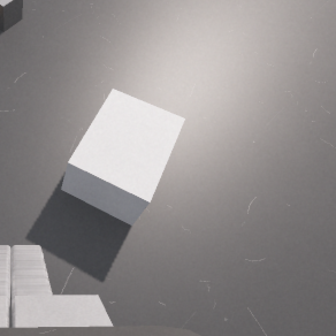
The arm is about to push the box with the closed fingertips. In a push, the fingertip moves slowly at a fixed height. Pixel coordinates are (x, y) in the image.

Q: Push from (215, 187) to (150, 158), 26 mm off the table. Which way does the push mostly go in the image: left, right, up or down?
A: left

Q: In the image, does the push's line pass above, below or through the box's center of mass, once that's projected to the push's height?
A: Through it

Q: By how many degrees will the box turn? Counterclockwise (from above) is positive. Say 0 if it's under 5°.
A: 0
